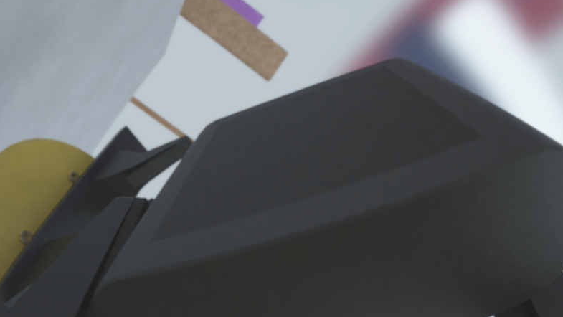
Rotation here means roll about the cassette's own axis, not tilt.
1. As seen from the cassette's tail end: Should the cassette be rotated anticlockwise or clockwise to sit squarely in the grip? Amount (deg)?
20° clockwise
